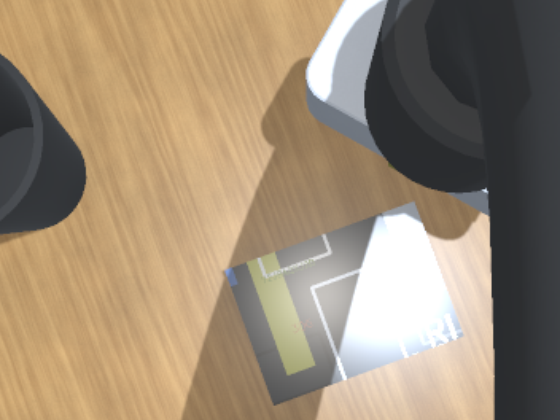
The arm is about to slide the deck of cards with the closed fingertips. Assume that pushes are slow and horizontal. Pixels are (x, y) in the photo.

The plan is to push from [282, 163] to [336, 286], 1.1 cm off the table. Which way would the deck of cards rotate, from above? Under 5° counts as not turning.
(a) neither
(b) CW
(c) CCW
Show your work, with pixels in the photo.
In the photo, it goes mostly down.
The center of mass is at [343, 302].
The push's line passes through the center of mass.
Pushing down, through the center of mass, slides it with almost no turn.
Answer: a
